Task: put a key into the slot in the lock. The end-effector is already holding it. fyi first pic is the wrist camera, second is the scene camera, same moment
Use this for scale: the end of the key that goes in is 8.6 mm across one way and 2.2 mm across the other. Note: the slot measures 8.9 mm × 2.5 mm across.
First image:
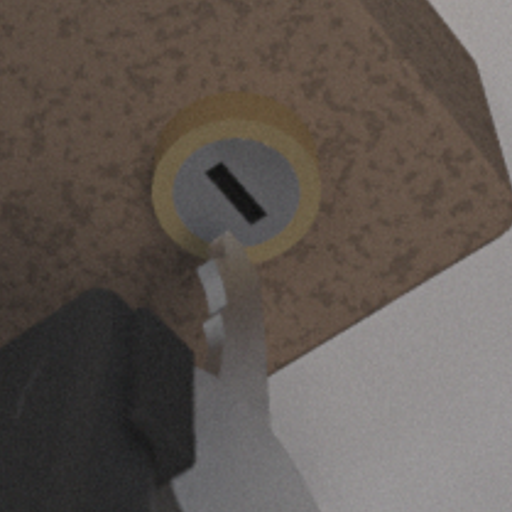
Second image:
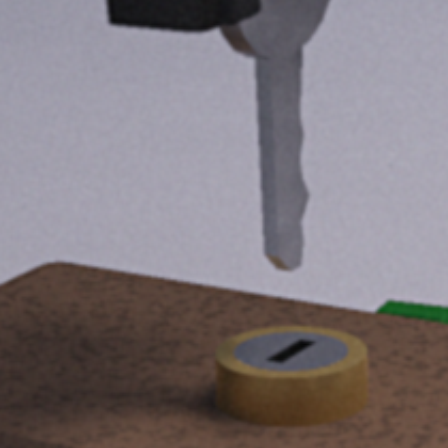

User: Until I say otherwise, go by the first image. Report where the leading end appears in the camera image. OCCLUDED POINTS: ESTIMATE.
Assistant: (227, 243)
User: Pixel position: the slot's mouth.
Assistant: (236, 193)
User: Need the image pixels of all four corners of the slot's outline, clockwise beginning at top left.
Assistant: (204, 172), (221, 160), (268, 214), (250, 225)
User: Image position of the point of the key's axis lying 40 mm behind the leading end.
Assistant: (239, 506)
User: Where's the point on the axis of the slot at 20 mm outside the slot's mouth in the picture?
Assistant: (238, 295)
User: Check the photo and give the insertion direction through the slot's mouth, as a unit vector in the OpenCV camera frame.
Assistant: [0.02, -0.43, 0.90]
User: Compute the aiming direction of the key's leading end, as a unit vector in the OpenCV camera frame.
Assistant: [0.00, -0.46, 0.89]
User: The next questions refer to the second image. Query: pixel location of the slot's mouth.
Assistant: (291, 351)
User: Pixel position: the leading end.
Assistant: (289, 267)
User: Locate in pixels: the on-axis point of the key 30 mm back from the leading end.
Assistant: (279, 35)
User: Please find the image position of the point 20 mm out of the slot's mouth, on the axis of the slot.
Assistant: (287, 200)
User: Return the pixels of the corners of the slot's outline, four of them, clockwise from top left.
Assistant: (264, 360), (300, 339), (316, 342), (281, 363)
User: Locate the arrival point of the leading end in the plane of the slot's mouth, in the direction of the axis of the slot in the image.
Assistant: (291, 348)
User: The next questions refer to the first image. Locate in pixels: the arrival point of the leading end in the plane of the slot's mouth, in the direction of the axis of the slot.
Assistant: (227, 190)
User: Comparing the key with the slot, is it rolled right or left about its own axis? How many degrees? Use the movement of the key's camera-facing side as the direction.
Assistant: Left, 1°
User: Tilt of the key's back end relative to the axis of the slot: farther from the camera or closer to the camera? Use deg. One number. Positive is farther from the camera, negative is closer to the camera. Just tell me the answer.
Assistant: 2
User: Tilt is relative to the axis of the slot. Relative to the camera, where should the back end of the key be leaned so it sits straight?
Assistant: Toward the camera
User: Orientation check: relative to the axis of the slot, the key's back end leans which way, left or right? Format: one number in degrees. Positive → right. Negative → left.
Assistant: 1
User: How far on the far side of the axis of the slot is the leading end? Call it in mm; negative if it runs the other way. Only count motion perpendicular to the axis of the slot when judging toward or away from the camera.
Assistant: -0.5
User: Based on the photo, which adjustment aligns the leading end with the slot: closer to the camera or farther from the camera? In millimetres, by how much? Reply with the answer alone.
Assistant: Farther, 0.5 mm
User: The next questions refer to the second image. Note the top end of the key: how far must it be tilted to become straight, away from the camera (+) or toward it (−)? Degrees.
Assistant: 2°
